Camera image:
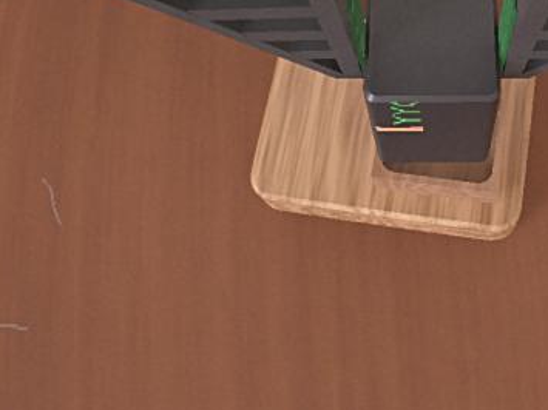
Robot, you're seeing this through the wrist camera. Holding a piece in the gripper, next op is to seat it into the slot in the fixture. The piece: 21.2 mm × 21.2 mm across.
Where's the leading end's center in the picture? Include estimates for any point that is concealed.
[433, 112]

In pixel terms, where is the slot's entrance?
[442, 125]

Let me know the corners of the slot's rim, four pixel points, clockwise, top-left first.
[397, 68], [503, 82], [491, 185], [379, 170]

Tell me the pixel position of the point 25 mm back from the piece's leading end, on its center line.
[432, 51]

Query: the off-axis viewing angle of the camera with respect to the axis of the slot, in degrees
20°

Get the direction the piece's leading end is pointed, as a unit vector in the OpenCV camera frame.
[0.01, 0.35, 0.94]

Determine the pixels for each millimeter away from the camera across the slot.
4.6

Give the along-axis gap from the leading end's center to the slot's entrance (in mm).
8.7 mm

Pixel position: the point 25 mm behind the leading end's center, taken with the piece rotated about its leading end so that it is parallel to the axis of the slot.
[429, 57]

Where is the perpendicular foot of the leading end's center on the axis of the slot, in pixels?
[442, 109]

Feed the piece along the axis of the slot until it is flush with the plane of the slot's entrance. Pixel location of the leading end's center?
[434, 128]

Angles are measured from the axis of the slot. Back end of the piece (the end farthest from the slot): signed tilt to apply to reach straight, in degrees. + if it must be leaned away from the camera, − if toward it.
-2°

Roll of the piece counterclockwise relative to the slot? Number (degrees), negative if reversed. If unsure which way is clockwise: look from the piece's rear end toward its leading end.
8

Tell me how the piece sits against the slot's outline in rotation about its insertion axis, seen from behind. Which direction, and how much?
Counterclockwise, 8 degrees

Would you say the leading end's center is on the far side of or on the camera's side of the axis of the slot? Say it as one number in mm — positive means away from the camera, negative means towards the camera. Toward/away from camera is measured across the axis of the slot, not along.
-0.5
